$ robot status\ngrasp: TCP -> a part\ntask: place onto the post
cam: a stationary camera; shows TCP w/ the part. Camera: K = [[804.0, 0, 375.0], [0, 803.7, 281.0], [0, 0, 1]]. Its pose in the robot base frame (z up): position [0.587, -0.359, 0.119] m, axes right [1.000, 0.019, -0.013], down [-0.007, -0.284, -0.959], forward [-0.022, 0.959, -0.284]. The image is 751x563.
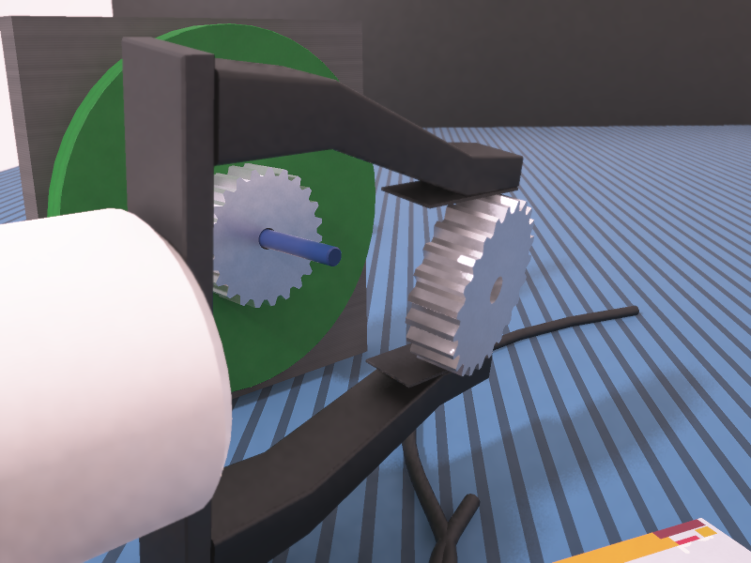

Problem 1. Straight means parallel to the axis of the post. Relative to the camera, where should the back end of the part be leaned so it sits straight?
Toward the camera
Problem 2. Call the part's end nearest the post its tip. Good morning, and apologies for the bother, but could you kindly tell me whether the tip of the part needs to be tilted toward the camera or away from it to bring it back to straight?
Away
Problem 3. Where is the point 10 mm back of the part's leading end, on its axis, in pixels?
[487, 286]
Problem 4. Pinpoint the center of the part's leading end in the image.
[450, 274]
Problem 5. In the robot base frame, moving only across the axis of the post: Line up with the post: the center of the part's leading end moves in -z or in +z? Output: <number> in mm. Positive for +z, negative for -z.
-3.3
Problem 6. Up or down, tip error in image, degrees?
Up 5°
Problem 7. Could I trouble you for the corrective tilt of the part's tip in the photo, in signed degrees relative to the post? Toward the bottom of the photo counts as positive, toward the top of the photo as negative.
+5°
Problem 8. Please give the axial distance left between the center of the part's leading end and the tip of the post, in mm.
43.4 mm
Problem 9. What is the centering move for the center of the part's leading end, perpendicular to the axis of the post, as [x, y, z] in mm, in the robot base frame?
[-0.7, -0.7, -3.3]
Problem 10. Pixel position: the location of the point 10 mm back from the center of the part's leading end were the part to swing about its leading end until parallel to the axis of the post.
[481, 281]
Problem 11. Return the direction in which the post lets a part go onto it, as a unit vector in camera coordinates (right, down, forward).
[-0.69, -0.20, 0.70]
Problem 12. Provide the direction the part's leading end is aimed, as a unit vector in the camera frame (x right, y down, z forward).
[-0.85, -0.32, 0.43]
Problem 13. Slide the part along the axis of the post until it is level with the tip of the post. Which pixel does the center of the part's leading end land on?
[337, 245]
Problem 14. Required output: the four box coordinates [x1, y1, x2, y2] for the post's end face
[328, 248, 341, 265]
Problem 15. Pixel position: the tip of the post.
[334, 256]
